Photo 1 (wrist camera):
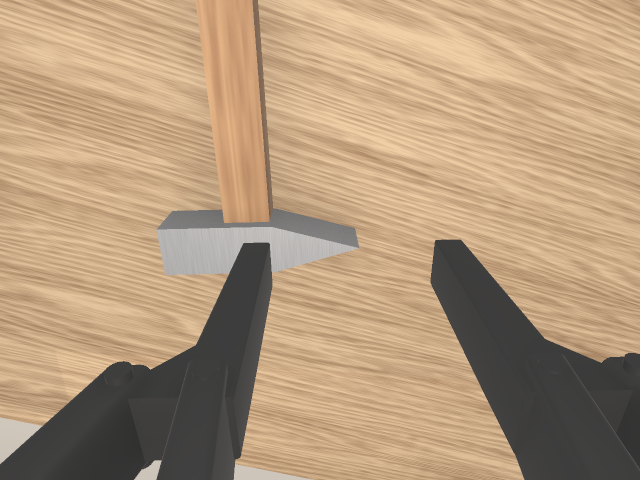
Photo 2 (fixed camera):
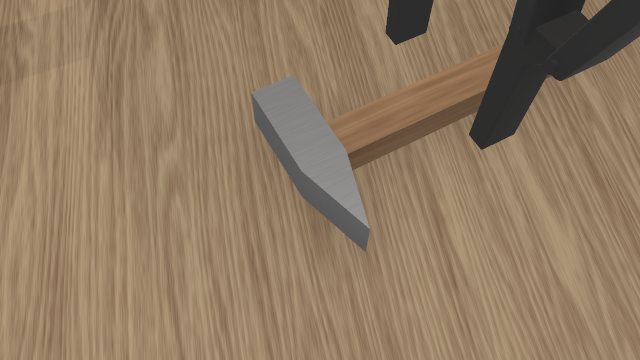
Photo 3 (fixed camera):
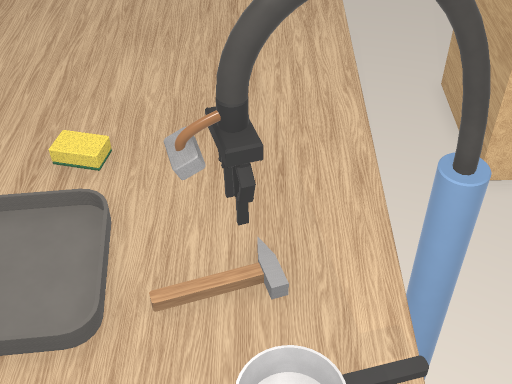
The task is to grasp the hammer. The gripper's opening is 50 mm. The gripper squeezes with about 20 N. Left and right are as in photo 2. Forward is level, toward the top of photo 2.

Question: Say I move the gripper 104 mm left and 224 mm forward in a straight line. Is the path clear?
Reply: Yes.
